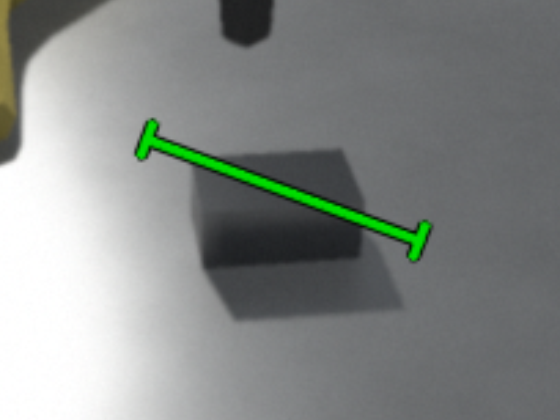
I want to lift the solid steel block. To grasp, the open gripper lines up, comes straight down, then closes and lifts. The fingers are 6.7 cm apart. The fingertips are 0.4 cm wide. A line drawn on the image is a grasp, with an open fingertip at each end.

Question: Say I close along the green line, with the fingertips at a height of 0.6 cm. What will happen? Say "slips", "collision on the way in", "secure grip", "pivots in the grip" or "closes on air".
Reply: slips
